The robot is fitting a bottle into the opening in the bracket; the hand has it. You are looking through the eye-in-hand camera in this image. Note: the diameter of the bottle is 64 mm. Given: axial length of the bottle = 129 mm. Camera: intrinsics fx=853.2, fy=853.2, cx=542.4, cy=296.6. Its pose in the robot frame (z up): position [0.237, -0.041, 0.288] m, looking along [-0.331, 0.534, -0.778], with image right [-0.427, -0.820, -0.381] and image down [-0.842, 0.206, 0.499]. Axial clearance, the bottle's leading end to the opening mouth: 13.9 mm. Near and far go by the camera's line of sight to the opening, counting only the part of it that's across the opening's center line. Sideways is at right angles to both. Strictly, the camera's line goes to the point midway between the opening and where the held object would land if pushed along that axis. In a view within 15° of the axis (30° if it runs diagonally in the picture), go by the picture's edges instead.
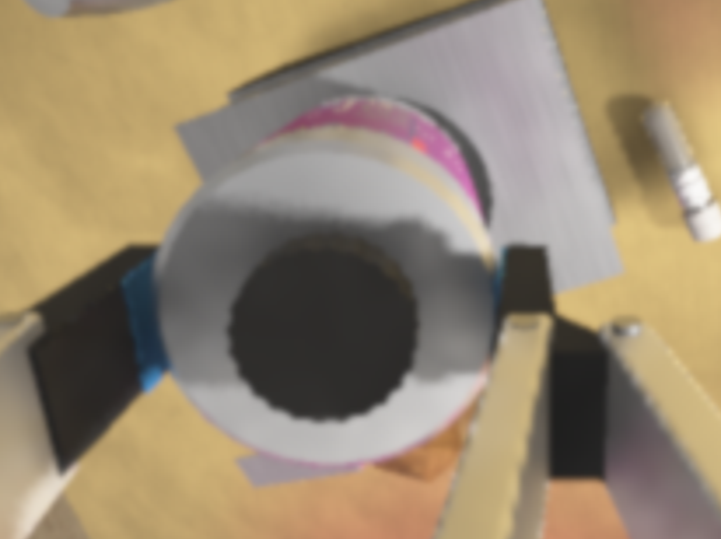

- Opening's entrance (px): [391, 199]
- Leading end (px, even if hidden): [369, 199]
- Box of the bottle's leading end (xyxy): [270, 101, 465, 291]
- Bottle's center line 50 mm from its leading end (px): [357, 235]
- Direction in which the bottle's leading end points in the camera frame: [-0.13, -0.29, 0.95]
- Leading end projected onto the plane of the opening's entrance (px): [377, 186]
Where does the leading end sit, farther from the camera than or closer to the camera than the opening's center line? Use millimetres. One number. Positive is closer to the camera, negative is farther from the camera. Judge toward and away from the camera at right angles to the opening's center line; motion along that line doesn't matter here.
+1.5
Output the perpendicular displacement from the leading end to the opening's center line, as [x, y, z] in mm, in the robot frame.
[-5.8, -1.6, -0.9]
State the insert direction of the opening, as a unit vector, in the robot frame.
[0.04, 0.39, -0.92]
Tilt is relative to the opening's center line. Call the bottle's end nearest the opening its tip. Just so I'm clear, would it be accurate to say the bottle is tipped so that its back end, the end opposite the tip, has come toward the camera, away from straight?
Yes
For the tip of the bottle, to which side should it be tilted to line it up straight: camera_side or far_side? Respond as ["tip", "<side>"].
["tip", "camera_side"]
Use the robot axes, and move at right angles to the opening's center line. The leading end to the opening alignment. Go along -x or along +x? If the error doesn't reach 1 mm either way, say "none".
-x
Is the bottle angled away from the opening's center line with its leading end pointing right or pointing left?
Left
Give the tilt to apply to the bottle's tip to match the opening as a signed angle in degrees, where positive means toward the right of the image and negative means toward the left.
+3°
